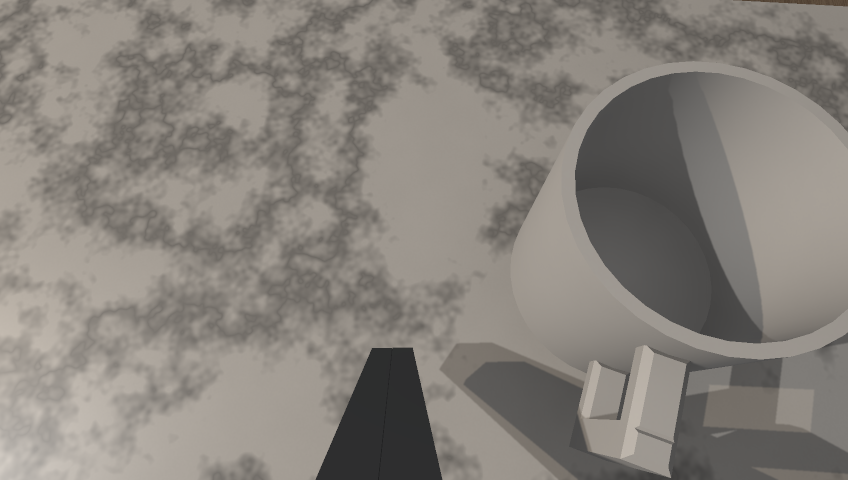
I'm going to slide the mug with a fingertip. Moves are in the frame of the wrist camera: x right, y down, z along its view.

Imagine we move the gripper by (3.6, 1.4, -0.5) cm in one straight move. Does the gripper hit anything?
No
